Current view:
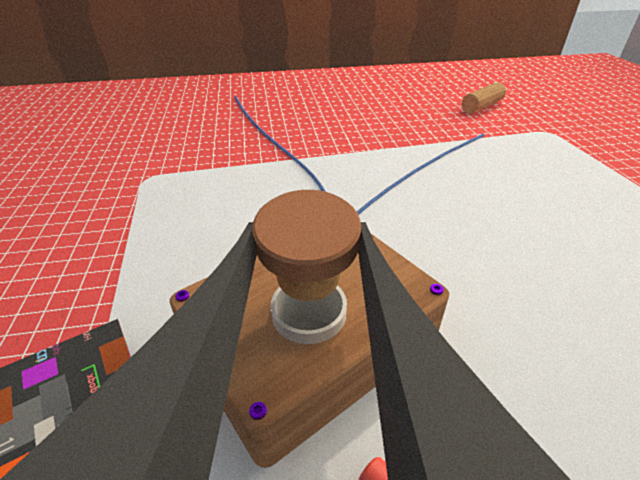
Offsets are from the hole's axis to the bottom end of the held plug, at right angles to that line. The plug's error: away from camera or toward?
Away from the camera.
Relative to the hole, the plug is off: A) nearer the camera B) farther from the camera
B
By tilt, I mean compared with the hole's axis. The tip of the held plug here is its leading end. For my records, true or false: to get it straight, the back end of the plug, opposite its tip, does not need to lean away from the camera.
False
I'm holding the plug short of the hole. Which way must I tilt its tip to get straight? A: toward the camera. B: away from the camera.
A
